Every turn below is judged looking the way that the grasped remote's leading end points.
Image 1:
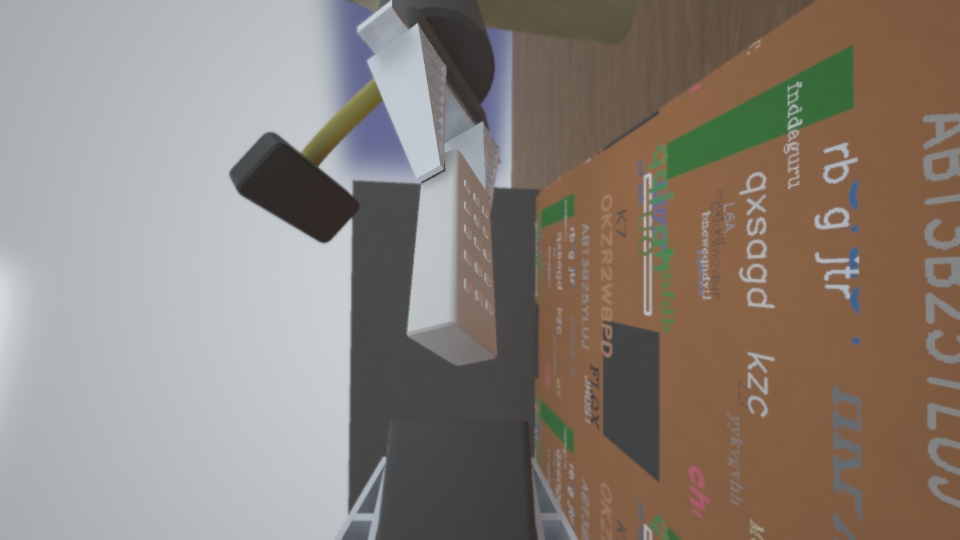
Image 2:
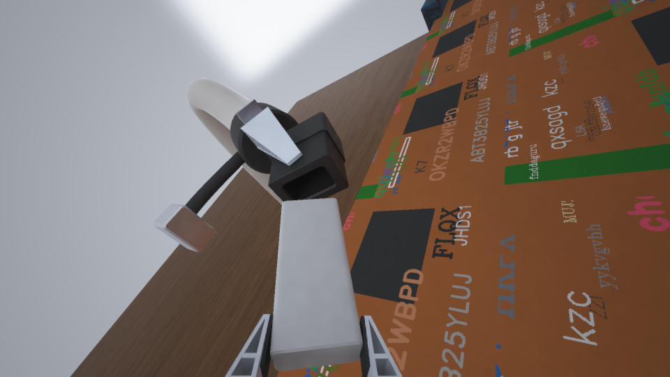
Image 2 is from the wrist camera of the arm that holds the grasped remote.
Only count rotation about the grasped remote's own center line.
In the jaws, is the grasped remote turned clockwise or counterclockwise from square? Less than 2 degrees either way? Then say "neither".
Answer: counterclockwise

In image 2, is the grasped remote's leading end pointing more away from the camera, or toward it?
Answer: away
